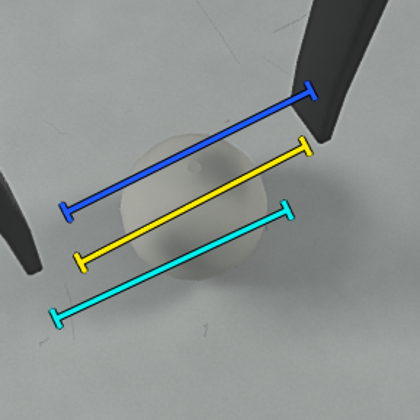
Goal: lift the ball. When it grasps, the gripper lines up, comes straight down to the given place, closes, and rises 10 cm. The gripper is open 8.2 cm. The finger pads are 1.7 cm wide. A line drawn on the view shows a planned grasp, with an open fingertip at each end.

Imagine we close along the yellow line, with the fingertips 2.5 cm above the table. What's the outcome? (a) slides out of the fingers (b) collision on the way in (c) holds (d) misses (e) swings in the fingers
c
